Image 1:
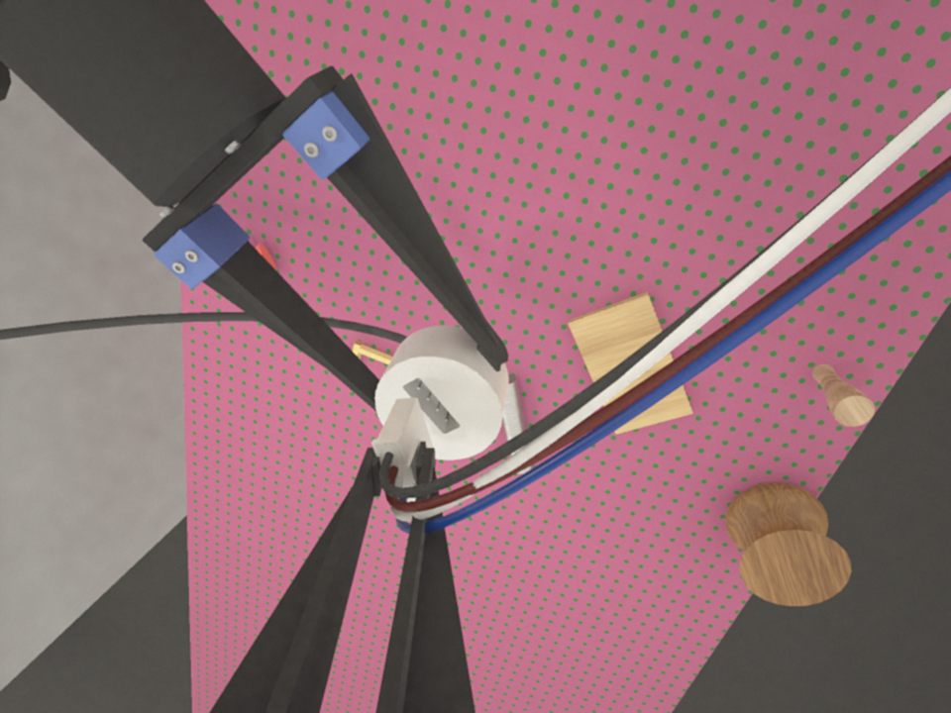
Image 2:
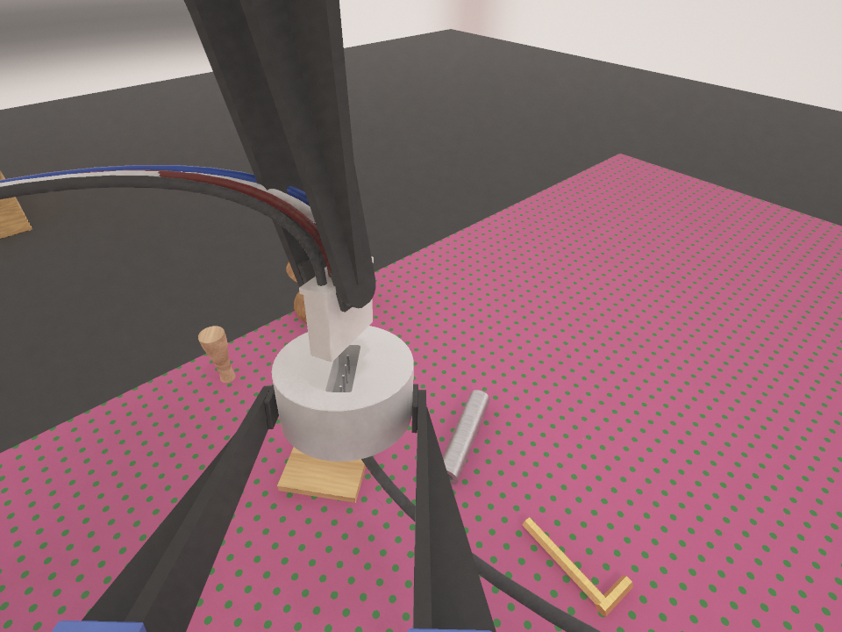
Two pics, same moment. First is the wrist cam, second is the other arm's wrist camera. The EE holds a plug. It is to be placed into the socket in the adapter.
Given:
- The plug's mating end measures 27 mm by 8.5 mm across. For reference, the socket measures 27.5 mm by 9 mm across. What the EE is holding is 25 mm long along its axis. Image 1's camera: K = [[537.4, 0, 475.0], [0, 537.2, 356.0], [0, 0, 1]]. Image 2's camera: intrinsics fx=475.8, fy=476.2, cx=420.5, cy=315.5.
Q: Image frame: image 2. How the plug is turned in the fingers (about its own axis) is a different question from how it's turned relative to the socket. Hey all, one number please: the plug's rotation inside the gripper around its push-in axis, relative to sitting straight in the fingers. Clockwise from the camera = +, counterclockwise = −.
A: -12°
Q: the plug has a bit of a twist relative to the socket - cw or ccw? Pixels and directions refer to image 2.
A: cw
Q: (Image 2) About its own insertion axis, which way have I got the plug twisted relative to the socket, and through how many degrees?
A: Clockwise, through 24 degrees.
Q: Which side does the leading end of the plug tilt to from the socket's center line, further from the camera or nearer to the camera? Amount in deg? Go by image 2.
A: 0°
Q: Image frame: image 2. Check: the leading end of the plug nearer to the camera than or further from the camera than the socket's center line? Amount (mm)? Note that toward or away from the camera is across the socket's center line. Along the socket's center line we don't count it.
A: nearer, 2.8 mm
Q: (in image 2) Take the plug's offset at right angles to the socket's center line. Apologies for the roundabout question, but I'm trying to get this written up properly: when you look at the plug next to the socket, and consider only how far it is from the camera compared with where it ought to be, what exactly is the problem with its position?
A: It's too close to the camera
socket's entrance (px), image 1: (431, 406)
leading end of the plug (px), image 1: (416, 427)
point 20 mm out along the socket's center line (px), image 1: (419, 440)
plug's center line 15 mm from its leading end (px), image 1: (405, 454)
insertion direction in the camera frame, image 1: [0.16, -0.53, 0.83]
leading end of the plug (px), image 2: (343, 337)
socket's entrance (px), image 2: (344, 367)
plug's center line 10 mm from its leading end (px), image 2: (341, 313)
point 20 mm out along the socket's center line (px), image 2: (340, 320)
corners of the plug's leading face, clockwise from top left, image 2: (309, 355), (353, 316), (373, 321), (332, 363)
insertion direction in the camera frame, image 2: [-0.02, 0.85, 0.53]
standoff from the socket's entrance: 14.7 mm
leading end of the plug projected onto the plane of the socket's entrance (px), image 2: (346, 371)
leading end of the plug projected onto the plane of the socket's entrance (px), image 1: (425, 403)
